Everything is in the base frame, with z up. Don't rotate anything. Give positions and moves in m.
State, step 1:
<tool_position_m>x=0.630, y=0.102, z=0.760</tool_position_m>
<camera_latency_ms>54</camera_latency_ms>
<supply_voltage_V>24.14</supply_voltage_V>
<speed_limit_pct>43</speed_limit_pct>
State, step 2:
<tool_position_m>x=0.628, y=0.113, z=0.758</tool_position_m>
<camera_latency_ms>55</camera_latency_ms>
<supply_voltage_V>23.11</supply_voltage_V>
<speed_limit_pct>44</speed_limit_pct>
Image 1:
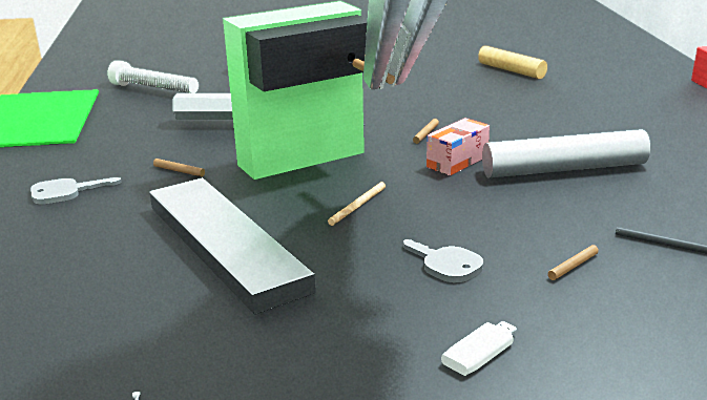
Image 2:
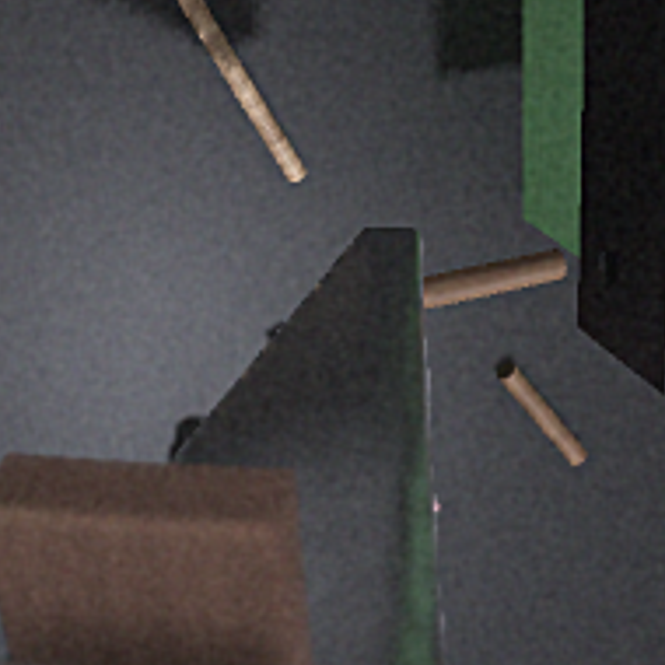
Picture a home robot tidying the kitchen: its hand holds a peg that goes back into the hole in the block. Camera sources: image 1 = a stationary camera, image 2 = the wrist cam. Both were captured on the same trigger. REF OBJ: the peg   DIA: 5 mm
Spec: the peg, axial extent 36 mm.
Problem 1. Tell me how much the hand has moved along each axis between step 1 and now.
x=-0.002, y=0.011, z=-0.002
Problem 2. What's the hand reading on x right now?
0.628 m
